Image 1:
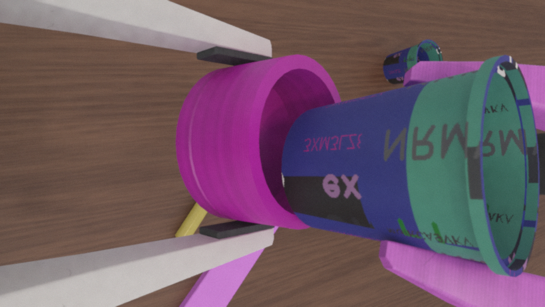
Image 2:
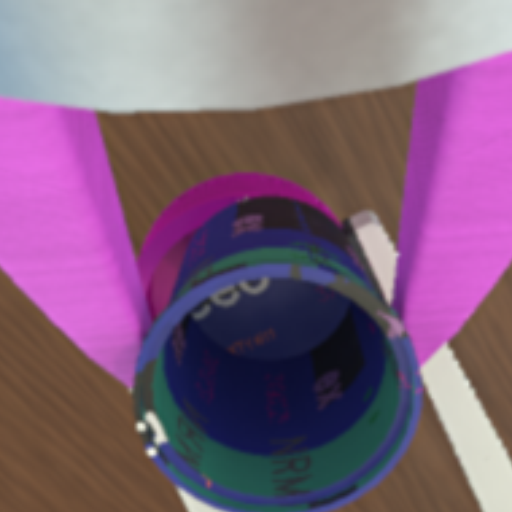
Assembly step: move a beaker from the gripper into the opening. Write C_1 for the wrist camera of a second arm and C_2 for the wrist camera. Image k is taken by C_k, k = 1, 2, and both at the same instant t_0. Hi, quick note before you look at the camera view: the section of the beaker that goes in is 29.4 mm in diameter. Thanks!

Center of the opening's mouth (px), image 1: [306, 142]
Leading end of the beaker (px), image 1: [322, 167]
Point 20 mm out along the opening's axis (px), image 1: [386, 141]
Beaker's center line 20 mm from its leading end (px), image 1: [398, 166]
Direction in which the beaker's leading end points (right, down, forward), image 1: [-0.71, 0.04, 0.70]
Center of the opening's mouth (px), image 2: [246, 318]
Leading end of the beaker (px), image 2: [269, 282]
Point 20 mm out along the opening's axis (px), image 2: [246, 357]
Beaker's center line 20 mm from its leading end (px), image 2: [272, 332]
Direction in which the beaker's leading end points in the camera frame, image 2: [0.03, -0.45, 0.89]
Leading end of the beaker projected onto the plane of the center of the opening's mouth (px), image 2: [269, 279]
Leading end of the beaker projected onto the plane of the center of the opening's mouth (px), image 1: [316, 167]

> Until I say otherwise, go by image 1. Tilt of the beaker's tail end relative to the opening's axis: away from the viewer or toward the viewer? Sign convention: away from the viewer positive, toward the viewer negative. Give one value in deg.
-6

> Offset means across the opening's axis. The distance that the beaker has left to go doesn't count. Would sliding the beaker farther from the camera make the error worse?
Yes

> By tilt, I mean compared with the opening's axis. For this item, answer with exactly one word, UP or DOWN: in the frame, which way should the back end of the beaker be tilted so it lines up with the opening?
DOWN

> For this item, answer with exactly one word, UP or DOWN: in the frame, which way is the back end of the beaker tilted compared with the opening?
UP

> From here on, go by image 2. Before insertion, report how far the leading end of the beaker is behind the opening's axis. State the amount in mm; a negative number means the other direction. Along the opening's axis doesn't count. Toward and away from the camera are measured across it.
-6.5

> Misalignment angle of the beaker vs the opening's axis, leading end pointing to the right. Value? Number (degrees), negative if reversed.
0
